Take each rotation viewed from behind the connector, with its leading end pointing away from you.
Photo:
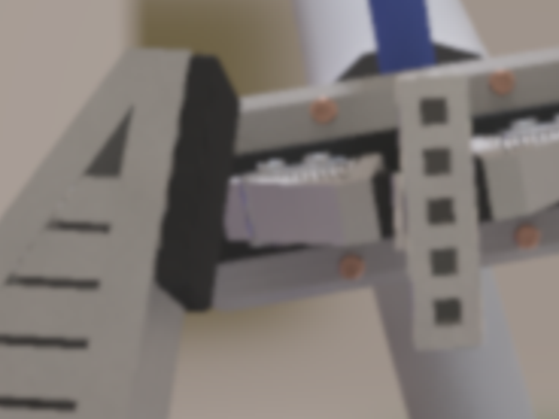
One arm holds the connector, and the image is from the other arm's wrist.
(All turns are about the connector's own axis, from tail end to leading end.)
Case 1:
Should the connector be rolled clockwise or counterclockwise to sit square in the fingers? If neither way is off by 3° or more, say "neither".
Clockwise
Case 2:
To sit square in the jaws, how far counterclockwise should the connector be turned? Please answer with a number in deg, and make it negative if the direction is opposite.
-6
